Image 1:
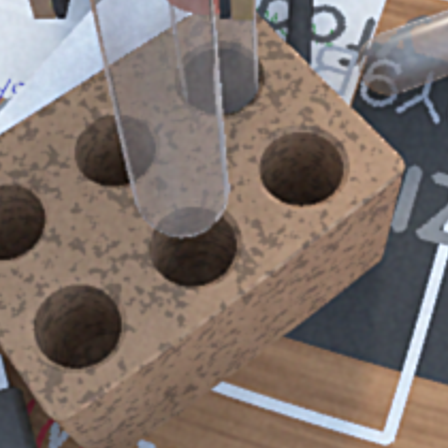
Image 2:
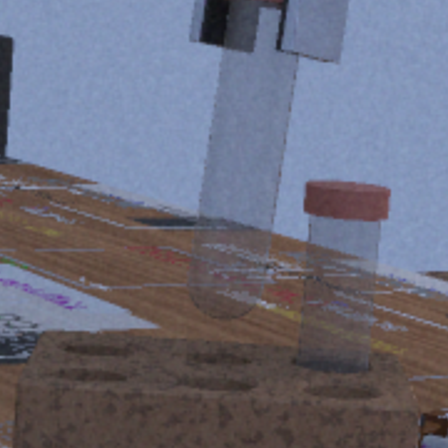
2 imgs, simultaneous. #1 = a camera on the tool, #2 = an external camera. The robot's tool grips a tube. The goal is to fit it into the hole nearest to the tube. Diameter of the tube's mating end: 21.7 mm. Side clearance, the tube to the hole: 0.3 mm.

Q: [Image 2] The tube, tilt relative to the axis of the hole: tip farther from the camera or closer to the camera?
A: Closer

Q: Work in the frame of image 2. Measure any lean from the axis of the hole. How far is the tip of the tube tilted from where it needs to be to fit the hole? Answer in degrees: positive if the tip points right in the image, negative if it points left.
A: -4°

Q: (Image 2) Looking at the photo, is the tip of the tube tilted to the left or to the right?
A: To the left.

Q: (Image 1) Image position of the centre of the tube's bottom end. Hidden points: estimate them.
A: x=185, y=214

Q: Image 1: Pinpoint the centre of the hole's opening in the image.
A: x=192, y=243

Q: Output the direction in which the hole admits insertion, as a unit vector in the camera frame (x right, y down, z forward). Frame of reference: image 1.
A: [0.00, 0.61, 0.79]

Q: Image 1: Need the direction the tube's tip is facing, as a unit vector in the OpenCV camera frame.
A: [0.00, 0.70, 0.71]

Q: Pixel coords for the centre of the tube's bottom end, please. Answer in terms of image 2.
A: x=219, y=318

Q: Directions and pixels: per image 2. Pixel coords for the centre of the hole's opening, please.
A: x=215, y=380

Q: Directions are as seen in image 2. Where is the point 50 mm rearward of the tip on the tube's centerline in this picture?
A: x=246, y=145

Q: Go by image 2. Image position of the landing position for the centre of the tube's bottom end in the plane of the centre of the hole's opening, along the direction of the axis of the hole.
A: x=214, y=380

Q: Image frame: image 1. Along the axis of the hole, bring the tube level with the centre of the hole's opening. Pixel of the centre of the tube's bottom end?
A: x=191, y=244

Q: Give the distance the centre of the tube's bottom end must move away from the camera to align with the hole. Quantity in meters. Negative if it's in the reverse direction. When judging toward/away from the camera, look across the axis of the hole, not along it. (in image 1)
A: 0.0000
